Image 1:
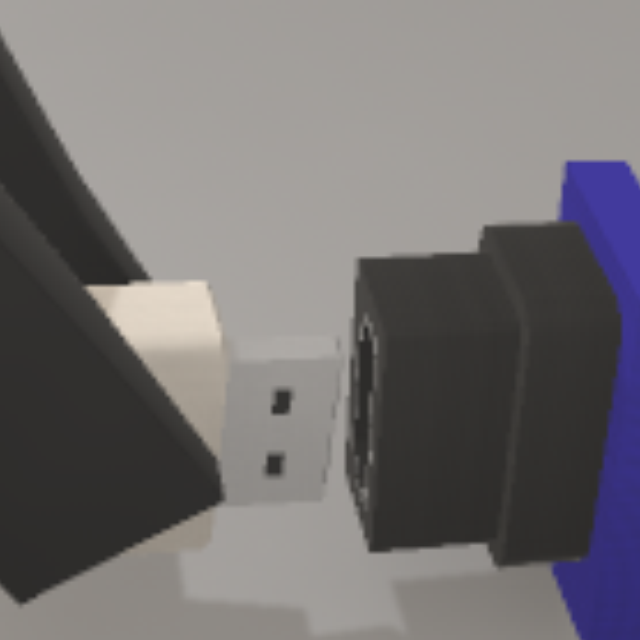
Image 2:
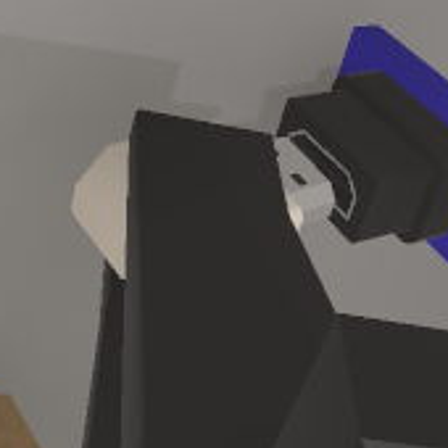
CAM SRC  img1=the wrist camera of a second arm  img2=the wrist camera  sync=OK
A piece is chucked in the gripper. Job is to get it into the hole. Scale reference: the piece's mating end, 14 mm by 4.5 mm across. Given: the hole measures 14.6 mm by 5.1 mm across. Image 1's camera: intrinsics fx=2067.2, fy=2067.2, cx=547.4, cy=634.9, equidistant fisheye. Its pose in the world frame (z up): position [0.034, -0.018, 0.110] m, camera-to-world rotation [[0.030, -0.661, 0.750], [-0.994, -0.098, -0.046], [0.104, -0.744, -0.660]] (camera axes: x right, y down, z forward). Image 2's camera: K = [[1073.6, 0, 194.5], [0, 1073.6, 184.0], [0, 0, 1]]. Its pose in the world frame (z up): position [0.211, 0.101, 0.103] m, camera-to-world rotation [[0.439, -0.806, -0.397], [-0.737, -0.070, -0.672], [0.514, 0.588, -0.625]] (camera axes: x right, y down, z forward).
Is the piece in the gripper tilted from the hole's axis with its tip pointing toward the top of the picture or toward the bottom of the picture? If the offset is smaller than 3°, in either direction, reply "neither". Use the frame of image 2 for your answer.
up
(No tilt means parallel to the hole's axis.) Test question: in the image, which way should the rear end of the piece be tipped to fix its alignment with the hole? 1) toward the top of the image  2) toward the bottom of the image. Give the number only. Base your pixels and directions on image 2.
1
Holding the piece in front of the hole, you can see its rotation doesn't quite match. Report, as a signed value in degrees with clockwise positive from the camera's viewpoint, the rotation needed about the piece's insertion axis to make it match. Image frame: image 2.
-3.9 degrees
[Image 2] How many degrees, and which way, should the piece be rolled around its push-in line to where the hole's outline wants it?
3.9° counterclockwise.
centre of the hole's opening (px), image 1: [363, 407]
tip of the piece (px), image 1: [328, 411]
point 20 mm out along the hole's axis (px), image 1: [100, 428]
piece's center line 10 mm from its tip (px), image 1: [197, 418]
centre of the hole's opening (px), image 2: [320, 169]
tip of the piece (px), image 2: [304, 170]
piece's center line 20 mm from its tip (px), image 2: [184, 205]
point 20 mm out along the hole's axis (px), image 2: [199, 193]
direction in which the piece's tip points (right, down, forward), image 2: [0.81, -0.23, 0.54]
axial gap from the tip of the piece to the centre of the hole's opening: 2.7 mm
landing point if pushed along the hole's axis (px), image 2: [319, 167]
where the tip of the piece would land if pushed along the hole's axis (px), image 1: [363, 409]
